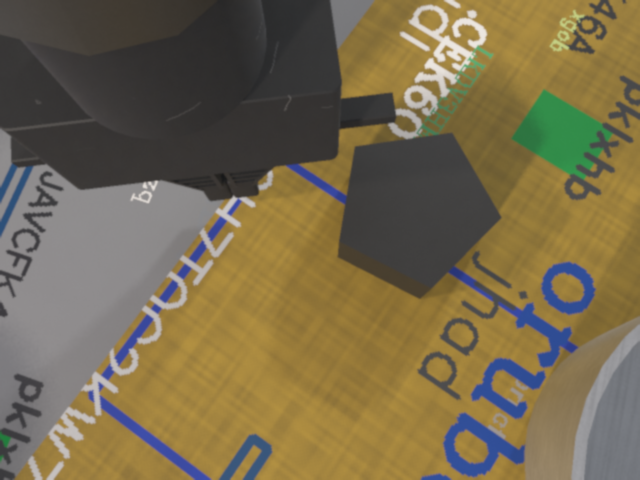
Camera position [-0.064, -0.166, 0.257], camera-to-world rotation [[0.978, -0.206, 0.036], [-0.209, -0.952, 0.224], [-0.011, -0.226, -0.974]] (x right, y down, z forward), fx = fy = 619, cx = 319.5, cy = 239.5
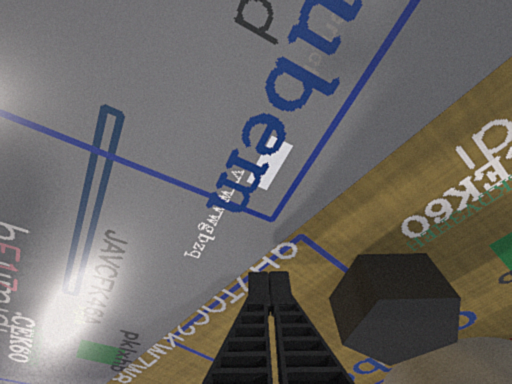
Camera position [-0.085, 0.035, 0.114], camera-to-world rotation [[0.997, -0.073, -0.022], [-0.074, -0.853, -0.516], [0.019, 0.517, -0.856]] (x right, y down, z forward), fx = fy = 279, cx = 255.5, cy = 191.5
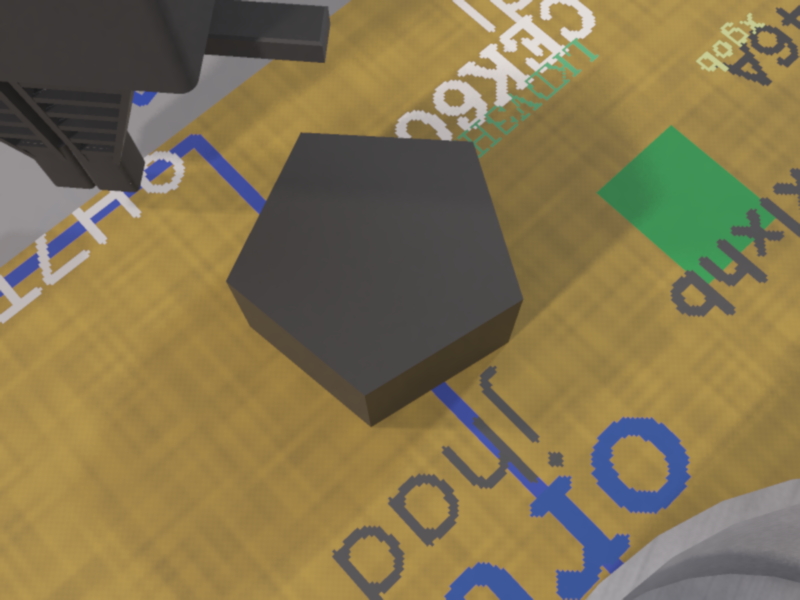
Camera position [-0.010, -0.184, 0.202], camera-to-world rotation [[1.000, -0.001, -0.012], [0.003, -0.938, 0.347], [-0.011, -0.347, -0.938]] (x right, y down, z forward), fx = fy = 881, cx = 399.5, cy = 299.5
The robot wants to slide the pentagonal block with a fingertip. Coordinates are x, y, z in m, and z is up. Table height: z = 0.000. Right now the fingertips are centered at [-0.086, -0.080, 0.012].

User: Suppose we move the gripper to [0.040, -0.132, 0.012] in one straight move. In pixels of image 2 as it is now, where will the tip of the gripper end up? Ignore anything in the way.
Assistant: [475, 322]

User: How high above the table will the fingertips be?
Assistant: 0.012 m

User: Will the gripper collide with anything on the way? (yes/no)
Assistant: yes

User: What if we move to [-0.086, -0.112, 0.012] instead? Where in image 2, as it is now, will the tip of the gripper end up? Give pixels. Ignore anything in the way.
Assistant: [270, 314]

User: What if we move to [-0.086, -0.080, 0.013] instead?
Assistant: [268, 278]

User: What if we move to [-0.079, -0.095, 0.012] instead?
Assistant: [280, 294]

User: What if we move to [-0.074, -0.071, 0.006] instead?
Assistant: [288, 253]

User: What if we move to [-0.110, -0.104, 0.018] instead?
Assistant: [226, 318]
